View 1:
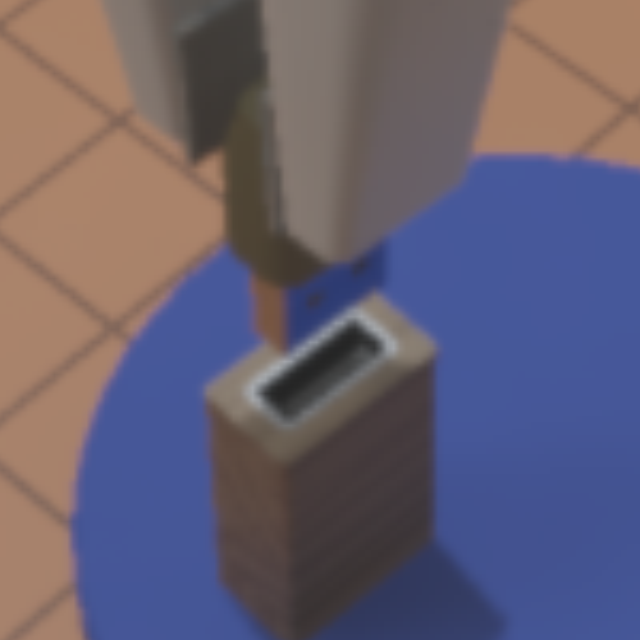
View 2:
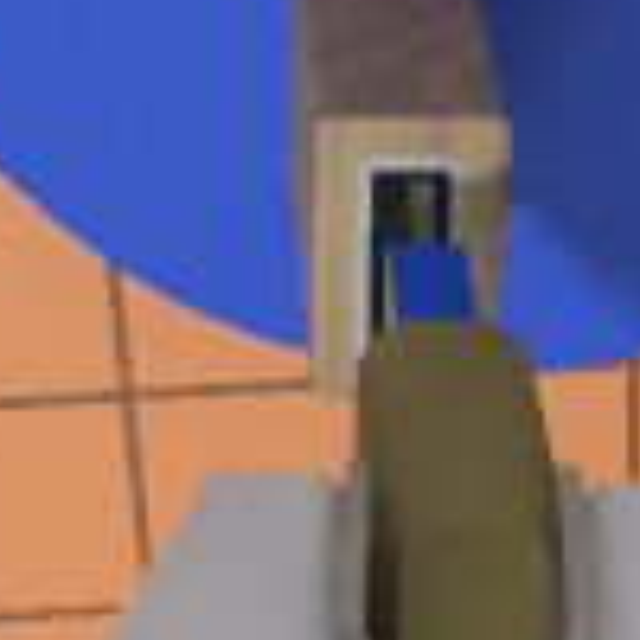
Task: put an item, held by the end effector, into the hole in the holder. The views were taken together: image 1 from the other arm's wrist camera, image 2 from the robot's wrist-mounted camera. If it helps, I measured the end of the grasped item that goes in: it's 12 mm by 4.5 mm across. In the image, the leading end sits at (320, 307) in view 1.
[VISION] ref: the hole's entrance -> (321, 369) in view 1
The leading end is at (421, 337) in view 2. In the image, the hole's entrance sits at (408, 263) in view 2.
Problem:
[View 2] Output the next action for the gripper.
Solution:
It's lined up and straight, so slide it straight in.
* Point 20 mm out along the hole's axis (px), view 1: (318, 230)
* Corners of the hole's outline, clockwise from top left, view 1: (252, 391), (354, 315), (390, 346), (288, 424)
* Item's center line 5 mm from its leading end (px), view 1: (319, 272)
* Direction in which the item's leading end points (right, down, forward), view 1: [-0.03, 0.65, 0.76]
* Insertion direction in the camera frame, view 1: [-0.03, 0.65, 0.76]
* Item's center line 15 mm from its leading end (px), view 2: (444, 476)
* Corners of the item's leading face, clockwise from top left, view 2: (384, 242), (465, 242), (456, 428), (379, 429)
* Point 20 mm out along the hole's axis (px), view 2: (437, 436)
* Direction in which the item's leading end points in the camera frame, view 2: [-0.11, -0.59, 0.80]
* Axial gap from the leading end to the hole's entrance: 9.1 mm
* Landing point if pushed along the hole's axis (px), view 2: (408, 263)
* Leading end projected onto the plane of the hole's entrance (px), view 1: (321, 369)
